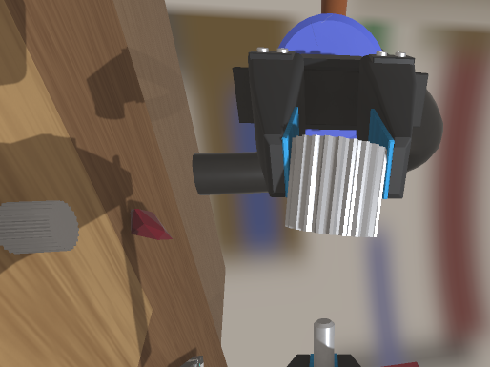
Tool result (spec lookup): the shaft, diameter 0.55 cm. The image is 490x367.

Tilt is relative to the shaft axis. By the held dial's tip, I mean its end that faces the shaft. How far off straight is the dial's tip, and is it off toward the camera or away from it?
3°, toward the camera

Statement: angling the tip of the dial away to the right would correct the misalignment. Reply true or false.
true

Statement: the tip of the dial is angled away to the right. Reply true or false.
false

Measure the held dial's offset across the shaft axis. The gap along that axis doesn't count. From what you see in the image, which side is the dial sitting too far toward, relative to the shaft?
The right
